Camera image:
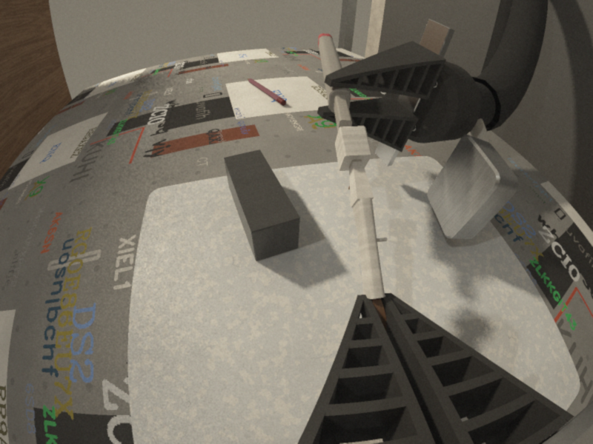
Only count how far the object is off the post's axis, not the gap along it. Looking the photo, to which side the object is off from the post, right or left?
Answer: Right

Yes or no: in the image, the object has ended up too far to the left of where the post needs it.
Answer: No

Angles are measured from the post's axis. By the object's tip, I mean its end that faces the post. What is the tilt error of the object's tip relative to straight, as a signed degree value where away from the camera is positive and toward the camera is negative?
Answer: -20°

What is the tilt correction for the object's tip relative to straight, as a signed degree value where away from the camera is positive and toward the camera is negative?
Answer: +20°

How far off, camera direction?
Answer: 4.2 mm too close to the camera.

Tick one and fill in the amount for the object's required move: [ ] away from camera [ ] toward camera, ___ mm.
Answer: Away from camera, 4.2 mm

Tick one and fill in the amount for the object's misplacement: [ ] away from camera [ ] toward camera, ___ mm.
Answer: Toward camera, 4.2 mm
